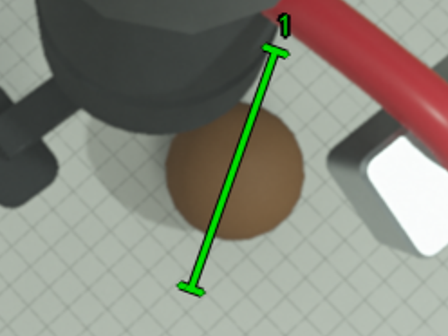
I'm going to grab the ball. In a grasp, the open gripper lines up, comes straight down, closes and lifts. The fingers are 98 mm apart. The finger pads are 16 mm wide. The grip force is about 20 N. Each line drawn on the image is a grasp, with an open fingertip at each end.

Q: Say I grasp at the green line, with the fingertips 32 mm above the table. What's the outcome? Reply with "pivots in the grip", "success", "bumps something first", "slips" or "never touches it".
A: success
